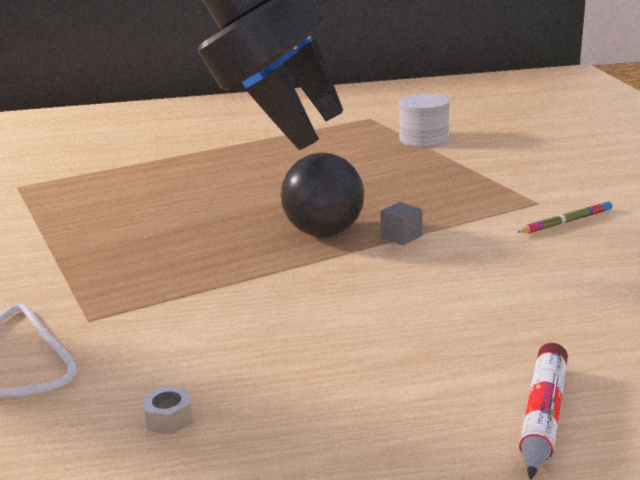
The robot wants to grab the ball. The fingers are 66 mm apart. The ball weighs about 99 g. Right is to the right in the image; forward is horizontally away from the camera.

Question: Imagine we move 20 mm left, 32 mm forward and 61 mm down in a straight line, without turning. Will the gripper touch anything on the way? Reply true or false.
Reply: true
